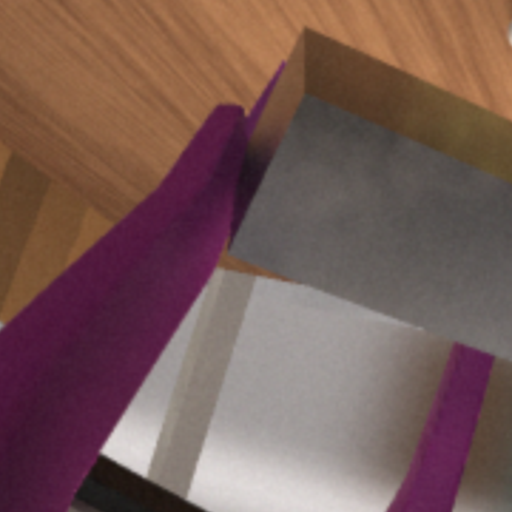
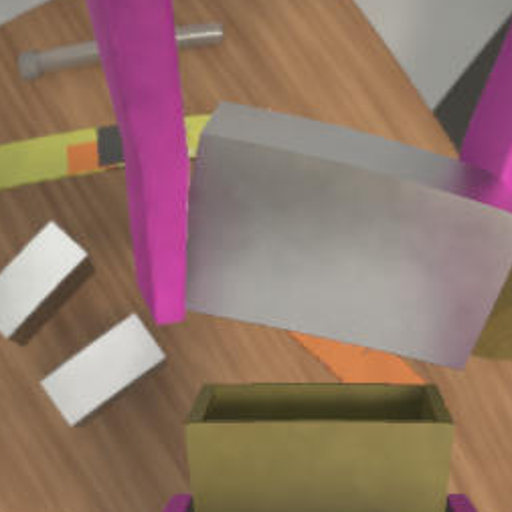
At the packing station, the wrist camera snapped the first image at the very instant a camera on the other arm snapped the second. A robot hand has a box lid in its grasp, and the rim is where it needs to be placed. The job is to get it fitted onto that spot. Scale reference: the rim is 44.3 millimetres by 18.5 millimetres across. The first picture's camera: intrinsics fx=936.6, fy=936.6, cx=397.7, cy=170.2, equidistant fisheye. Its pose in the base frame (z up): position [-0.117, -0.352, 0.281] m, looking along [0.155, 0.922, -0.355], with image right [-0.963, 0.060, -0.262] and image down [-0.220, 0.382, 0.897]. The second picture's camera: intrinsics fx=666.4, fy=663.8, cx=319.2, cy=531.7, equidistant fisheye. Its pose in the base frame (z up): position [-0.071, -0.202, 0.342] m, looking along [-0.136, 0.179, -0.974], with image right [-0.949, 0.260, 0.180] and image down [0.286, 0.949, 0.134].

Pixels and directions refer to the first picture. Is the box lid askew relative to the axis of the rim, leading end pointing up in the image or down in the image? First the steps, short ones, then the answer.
Leading end at [417, 157]
20 mm back along its center line: [434, 216]
If it were straight, that would be at [419, 166]
The difference has a component of 50.9 px down in the image
At about 7.47 px/mm, that's 50.9 / 7.47 = 6.8 mm
Its back end leans asin(6.8 / 20) = 20° that way, so its leading end points up in the image
Answer: up
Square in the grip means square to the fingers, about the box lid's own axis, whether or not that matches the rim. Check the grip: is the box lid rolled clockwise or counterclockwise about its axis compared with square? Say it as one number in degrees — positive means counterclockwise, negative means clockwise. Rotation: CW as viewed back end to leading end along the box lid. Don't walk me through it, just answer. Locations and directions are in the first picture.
-27
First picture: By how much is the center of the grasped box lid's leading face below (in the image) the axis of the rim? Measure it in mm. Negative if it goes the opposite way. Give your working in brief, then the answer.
Leading end at [417, 157], rim at [396, 185]
Gap along the axis ≈ 15.9 mm
Pushed straight on, it lands at [416, 151]
Its miss has a component of 33.7 px up in the image
Scale that way ≈ 5.84 px/mm
Offset = 33.7 / 5.84 = 5.8 mm
Answer: -5.8
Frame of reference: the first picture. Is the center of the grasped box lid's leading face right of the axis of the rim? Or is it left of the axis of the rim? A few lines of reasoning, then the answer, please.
Leading end at [417, 157], rim at [396, 185]
Gap along the axis ≈ 15.9 mm
Pushed straight on, it lands at [416, 151]
Its miss has a component of 19.1 px right
Scale that way ≈ 5.86 px/mm
Offset = 19.1 / 5.86 = 3.3 mm
Answer: right
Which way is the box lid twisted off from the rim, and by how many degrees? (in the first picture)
Counterclockwise, 2°
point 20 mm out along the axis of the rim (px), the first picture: [395, 197]
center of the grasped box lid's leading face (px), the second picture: [320, 304]
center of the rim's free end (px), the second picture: [319, 401]
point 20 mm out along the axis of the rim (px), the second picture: [319, 289]
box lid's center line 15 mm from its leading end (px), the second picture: [343, 228]
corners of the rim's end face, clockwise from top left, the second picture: [202, 384], [437, 384], [454, 423], [184, 423]
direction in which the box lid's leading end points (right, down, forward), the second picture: [-0.25, 0.64, 0.72]
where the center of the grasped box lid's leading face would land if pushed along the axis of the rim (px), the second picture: [320, 387]
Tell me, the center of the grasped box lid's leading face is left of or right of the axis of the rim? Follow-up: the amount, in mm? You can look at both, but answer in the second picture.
right, 0.2 mm
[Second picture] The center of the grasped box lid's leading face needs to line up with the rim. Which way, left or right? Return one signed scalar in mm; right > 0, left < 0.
-0.2
